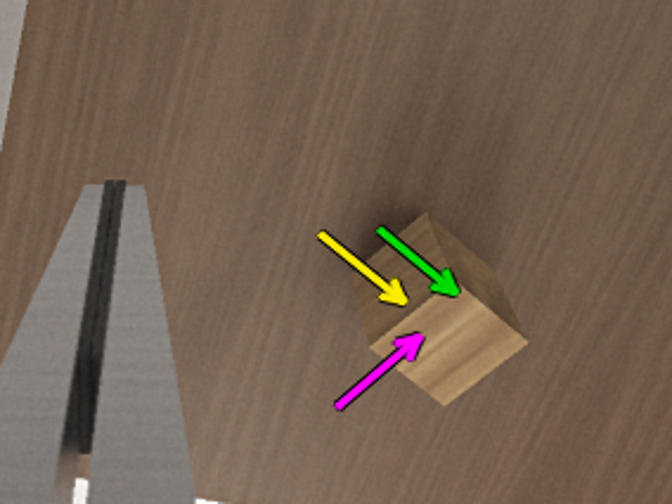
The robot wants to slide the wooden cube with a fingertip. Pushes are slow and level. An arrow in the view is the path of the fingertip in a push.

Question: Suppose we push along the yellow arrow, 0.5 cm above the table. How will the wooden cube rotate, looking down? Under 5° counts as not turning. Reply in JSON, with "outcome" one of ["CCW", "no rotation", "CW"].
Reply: {"outcome": "CCW"}

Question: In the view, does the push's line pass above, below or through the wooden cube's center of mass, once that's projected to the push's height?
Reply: Below it

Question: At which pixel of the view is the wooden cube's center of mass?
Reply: [434, 306]
